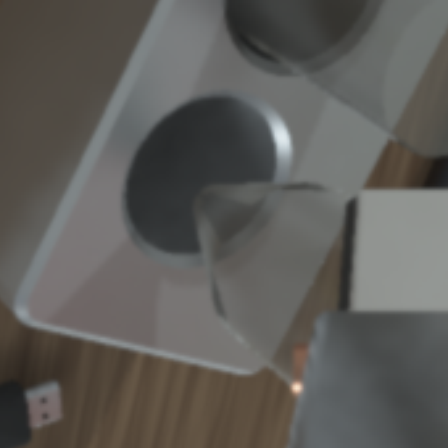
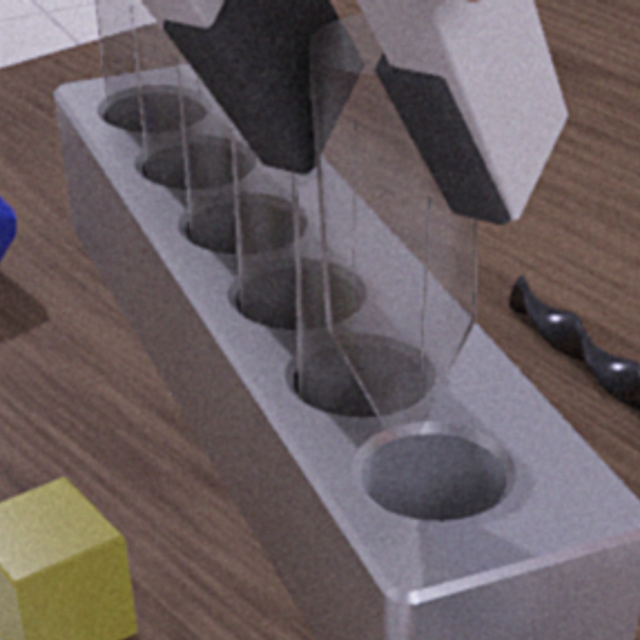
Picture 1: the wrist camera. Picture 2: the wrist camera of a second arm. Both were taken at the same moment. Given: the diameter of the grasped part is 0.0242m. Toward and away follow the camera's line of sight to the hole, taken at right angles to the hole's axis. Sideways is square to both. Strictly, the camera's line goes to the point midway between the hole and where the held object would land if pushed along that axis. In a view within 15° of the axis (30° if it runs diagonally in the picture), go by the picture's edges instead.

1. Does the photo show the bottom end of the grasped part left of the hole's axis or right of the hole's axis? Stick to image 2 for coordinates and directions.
Left
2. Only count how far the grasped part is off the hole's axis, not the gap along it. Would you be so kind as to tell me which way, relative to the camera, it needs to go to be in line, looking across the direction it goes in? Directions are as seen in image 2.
Away from the camera
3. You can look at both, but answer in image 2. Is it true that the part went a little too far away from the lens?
No
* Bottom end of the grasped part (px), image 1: [211, 204]
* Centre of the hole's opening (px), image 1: [208, 181]
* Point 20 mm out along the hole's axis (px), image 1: [279, 239]
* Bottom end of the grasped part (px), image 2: [403, 428]
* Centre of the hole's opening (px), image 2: [434, 469]
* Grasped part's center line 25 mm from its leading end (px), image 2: [400, 297]
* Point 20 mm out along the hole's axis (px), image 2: [440, 373]
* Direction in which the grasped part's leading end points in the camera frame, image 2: [0.05, 0.71, 0.70]
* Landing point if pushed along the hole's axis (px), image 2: [401, 479]
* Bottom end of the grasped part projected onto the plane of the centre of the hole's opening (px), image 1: [173, 172]
